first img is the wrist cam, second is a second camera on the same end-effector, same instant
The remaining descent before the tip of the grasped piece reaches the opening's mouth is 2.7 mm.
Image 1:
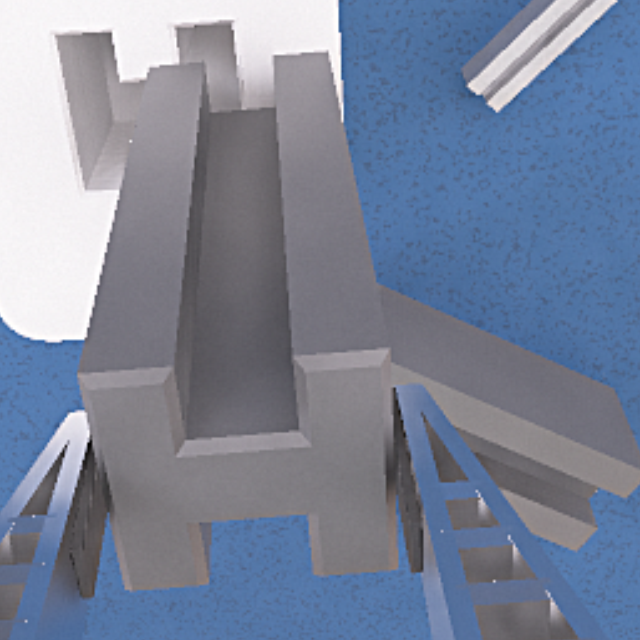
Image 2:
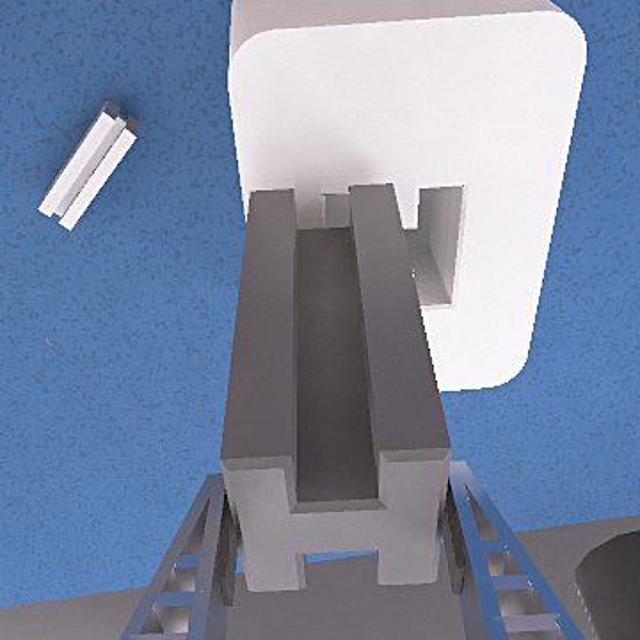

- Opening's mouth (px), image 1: x=154, y=113
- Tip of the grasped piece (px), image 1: x=247, y=136
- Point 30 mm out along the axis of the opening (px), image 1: x=129, y=189
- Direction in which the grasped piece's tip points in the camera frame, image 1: [-0.02, -0.46, 0.89]
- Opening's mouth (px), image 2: x=393, y=255
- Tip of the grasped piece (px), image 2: x=324, y=249
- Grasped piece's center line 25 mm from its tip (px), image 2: x=327, y=306
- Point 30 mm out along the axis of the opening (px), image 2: x=414, y=323
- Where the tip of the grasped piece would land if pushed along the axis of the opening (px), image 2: x=323, y=243
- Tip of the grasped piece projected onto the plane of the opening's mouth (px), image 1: x=248, y=130
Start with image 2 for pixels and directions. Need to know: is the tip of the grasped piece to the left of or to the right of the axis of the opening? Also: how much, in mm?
16.3 mm left
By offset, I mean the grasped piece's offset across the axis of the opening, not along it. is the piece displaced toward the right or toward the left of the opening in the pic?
toward the left
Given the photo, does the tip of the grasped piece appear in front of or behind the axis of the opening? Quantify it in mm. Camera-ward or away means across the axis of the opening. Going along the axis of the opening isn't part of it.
8.2 mm in front
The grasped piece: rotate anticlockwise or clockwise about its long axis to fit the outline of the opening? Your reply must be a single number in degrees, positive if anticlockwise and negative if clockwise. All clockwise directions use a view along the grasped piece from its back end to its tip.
0
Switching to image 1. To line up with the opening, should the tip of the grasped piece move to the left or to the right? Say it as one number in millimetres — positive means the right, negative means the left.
-18.2
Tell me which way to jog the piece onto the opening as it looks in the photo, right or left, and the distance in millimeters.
Left, 18.2 millimeters
